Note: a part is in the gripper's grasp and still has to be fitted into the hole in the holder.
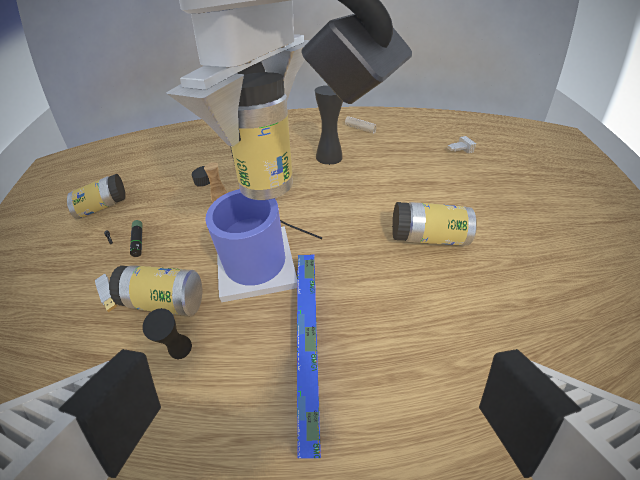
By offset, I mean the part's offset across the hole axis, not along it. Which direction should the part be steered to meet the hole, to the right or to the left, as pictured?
It should be steered to the left.
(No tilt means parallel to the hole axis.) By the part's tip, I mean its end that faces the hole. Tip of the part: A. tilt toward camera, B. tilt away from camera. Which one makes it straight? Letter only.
B
